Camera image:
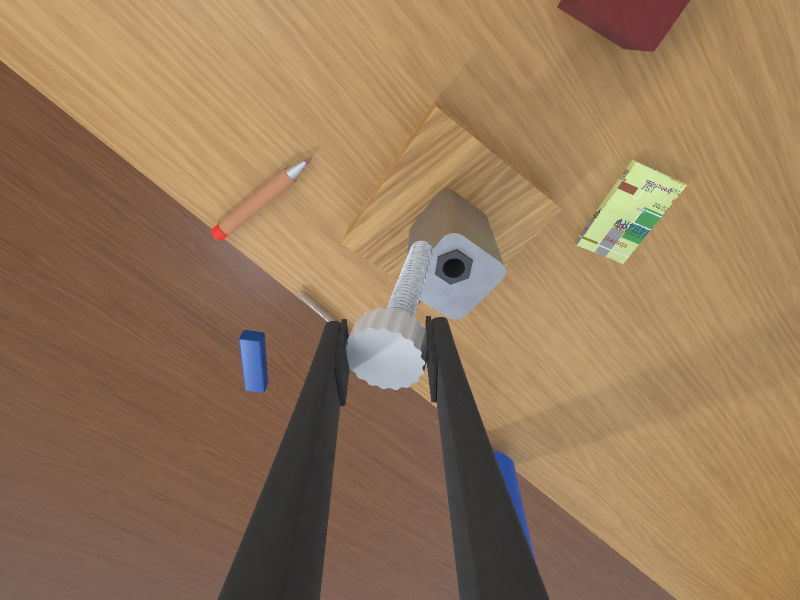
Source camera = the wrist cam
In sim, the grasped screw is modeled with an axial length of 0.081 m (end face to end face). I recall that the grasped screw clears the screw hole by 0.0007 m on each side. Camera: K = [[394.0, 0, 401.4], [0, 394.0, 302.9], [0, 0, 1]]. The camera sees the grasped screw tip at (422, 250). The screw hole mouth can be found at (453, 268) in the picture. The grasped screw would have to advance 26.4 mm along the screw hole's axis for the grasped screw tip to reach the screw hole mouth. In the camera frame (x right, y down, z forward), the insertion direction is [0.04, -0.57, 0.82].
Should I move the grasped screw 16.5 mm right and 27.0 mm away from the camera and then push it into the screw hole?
Not yet. Swing the grasped screw's back end 9 degrees right, pivoting on its leading end. Then make that move, and slide it straight in.
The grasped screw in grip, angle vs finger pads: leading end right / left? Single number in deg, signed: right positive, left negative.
+13
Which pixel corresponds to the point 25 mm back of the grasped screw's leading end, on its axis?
(413, 276)
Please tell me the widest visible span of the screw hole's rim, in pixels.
23
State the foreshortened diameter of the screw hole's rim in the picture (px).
19
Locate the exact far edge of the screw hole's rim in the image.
(454, 277)
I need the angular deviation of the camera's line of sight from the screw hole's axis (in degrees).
30
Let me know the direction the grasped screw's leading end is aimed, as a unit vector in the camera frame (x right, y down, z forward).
[0.20, -0.57, 0.79]
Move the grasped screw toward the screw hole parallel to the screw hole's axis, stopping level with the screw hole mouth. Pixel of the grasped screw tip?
(421, 229)
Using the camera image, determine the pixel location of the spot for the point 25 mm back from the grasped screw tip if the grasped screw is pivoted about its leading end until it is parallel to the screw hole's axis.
(422, 275)
